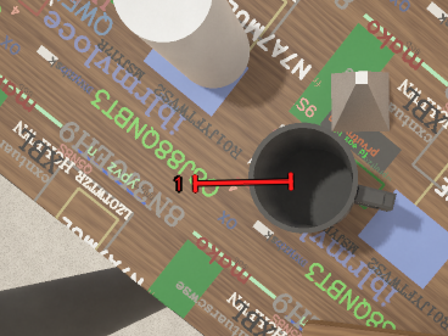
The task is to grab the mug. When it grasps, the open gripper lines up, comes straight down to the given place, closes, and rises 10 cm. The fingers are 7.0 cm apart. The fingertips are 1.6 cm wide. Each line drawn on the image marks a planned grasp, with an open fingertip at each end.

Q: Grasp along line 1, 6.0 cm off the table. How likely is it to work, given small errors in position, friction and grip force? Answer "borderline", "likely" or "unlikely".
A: likely
